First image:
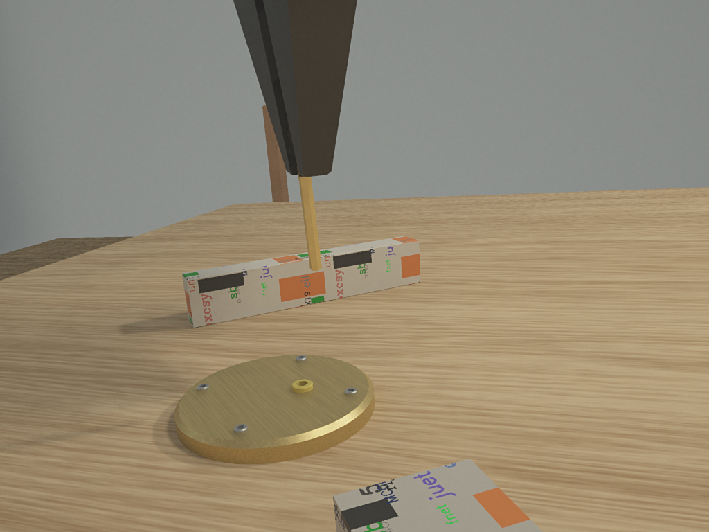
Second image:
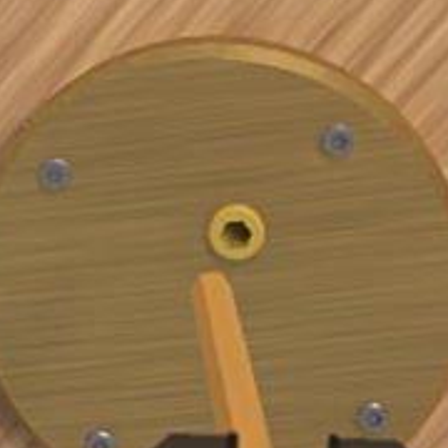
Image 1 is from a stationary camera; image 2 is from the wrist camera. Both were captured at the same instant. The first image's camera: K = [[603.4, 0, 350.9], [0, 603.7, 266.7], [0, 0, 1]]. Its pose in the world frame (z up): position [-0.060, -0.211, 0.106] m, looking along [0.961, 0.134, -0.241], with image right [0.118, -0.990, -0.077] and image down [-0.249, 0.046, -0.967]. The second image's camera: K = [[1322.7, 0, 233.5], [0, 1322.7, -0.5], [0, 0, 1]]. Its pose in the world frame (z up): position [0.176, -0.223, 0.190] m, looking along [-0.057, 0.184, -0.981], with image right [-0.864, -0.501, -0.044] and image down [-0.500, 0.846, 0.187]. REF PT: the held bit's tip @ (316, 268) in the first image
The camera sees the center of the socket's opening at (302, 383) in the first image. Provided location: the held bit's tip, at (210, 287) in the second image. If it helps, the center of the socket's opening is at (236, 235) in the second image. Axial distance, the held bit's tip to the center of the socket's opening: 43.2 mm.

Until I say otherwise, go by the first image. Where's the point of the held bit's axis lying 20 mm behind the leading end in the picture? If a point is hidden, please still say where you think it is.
(309, 218)
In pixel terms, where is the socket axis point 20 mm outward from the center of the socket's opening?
(296, 334)
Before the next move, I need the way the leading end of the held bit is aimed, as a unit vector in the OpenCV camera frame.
[0.09, 0.90, 0.42]
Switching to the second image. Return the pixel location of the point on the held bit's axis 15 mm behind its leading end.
(226, 359)
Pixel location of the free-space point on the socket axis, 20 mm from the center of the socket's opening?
(229, 290)
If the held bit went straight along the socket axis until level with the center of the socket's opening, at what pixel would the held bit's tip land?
(228, 166)
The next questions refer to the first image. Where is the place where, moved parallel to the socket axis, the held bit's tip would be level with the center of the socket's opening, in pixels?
(326, 376)
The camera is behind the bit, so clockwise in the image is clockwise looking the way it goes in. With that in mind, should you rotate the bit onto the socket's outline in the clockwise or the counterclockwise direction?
Rotate it in the counterclockwise direction.
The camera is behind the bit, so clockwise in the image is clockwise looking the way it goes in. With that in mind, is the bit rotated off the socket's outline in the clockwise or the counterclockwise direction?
It's rotated off in the clockwise direction.
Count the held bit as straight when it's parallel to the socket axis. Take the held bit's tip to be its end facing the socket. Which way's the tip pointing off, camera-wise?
Away from the camera.
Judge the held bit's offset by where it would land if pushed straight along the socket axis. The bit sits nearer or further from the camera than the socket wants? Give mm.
Further, 4.1 mm.
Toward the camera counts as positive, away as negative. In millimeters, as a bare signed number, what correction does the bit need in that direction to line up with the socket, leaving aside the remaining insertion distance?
4.1
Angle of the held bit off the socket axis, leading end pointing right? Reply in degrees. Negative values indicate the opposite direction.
1.7
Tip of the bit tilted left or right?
Right
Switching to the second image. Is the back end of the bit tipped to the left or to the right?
right
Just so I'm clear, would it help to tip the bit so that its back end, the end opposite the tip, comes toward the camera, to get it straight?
Yes
